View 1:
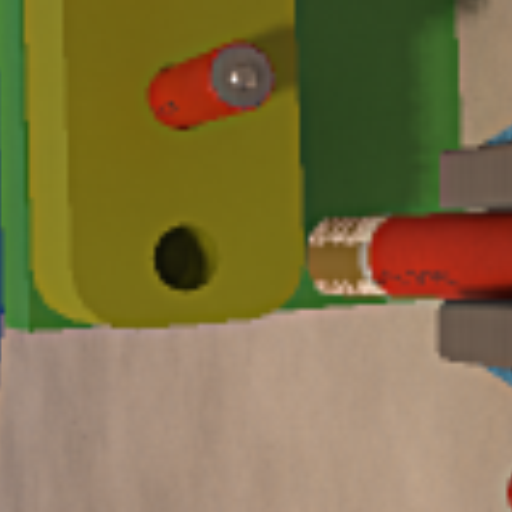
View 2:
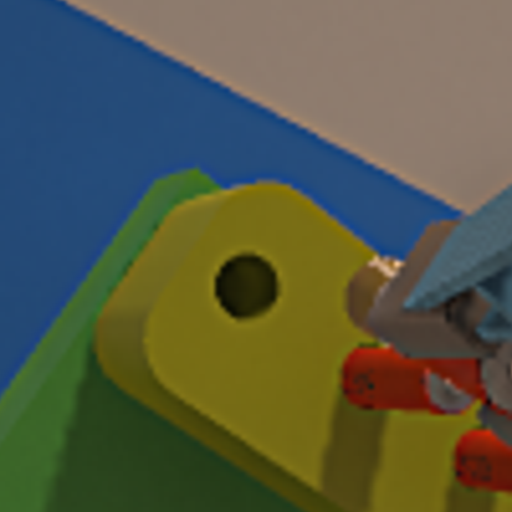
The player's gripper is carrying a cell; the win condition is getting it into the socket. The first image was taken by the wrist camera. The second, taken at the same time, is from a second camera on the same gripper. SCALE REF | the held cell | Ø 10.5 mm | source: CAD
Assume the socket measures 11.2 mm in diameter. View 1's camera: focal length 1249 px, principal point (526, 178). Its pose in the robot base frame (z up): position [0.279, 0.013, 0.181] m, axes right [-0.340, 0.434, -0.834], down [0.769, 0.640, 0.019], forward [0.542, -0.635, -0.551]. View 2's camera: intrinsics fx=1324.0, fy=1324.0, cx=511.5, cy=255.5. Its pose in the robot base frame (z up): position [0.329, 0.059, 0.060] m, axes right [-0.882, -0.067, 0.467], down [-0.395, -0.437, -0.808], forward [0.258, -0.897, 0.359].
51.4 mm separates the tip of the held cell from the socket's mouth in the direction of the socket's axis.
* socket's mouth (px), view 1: (186, 258)
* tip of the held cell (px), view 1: (335, 256)
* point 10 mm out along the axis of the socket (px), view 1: (206, 258)
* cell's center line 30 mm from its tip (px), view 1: (495, 255)
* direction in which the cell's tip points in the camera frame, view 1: [-0.73, 0.05, 0.68]
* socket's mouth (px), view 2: (247, 287)
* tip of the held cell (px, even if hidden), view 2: (382, 296)
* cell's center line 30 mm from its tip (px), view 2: (471, 341)
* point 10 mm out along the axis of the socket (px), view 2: (271, 285)
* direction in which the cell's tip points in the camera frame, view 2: [-0.42, -0.14, 0.90]
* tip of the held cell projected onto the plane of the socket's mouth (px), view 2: (235, 305)
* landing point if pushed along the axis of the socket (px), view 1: (207, 256)

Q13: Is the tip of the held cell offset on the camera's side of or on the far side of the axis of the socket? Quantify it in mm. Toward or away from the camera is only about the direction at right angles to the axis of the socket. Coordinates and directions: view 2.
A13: camera's side, 2.2 mm

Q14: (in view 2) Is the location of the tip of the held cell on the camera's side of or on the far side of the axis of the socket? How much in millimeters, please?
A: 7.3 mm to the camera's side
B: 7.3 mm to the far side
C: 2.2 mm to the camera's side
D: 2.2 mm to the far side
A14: C

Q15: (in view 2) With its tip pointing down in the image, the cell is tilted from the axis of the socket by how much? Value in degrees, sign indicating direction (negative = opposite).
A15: -10

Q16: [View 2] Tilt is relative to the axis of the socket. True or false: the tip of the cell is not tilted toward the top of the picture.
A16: False

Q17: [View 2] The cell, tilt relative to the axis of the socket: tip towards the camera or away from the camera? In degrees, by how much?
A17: away, 9°

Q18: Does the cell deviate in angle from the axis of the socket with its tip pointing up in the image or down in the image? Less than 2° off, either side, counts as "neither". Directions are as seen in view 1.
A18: neither
